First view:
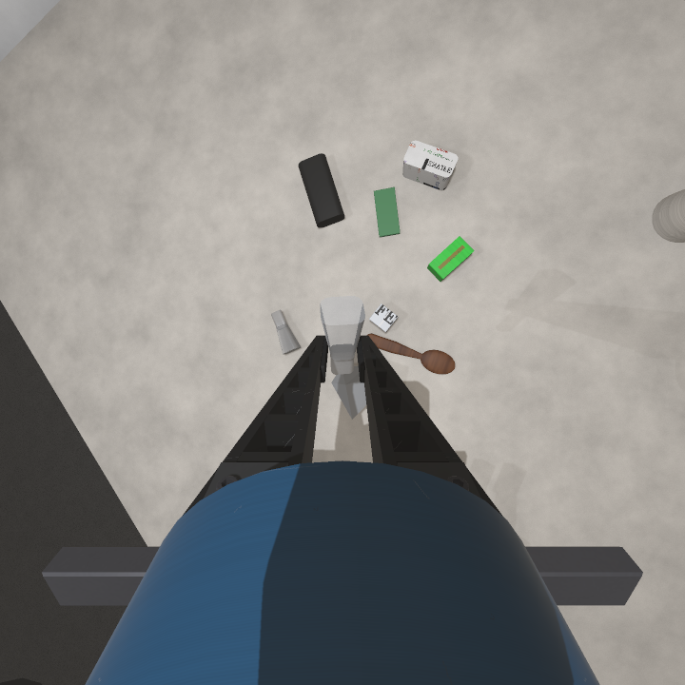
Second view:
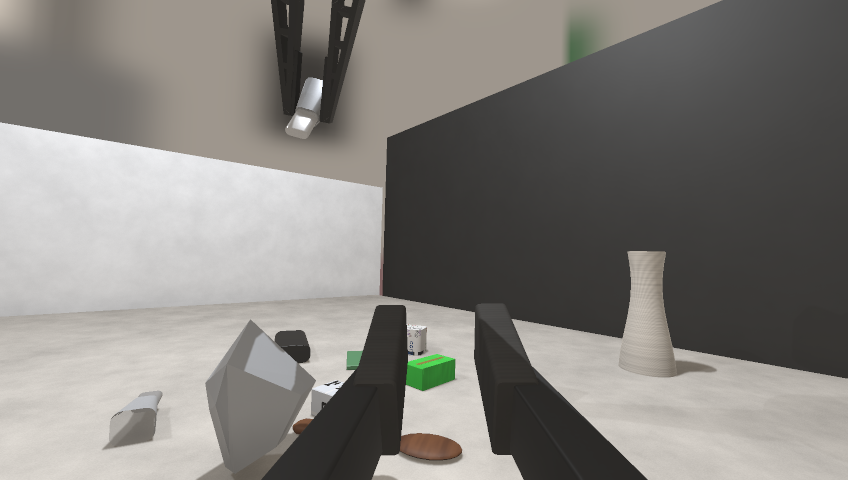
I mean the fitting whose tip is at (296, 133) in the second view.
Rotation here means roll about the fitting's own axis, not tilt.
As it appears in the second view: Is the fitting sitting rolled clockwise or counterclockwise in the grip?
Clockwise
